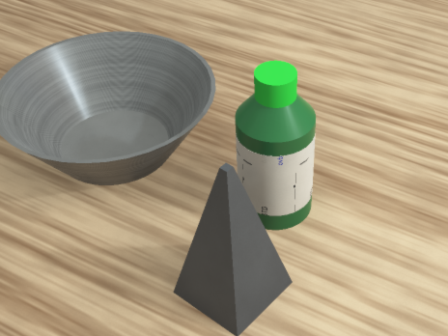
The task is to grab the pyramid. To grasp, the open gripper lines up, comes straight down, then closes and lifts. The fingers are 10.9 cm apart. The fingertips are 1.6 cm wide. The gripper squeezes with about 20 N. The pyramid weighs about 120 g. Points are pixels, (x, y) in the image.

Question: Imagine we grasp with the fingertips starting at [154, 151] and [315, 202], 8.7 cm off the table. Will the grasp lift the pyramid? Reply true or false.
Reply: false
